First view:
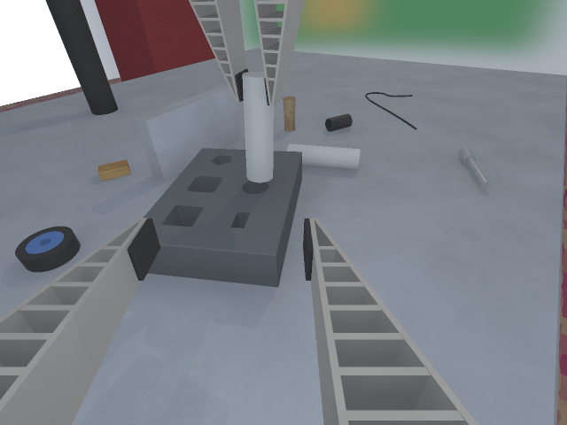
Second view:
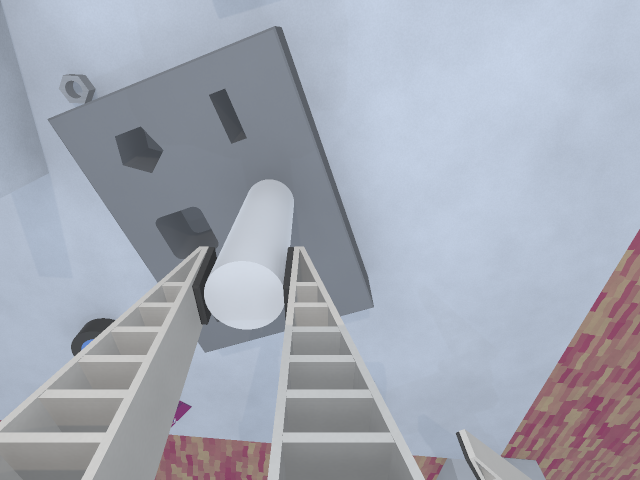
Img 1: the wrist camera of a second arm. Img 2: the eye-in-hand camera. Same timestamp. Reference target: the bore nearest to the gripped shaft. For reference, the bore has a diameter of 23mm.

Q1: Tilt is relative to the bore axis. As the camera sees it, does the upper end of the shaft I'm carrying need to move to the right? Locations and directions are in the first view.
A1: No
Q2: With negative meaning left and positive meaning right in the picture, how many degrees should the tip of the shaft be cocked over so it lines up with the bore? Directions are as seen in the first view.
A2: 4°
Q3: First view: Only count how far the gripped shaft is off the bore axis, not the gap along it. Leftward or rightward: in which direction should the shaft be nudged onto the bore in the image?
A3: Leftward
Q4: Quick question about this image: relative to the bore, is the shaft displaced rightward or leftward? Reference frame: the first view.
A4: It's displaced rightward.
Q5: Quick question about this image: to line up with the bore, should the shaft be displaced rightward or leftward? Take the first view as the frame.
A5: It should be displaced leftward.
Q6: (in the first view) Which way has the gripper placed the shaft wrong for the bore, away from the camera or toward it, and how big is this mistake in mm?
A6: Away from the camera, 4 mm.
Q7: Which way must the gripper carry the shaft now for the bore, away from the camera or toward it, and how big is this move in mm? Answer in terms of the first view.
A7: Toward the camera, 4 mm.
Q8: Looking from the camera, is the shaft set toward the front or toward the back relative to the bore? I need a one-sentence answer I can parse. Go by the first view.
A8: It is set toward the back.
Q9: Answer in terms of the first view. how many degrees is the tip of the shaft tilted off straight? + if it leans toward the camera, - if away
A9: +2°
